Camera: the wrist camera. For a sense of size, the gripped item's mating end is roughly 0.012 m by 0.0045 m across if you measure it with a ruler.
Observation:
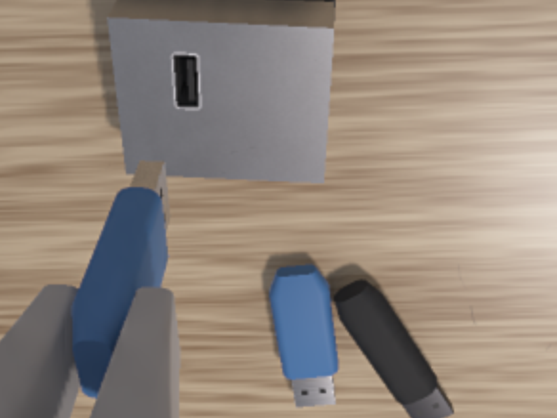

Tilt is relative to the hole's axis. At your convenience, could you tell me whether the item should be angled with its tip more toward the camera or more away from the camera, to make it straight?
Toward

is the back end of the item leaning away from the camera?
no

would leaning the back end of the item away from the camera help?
yes
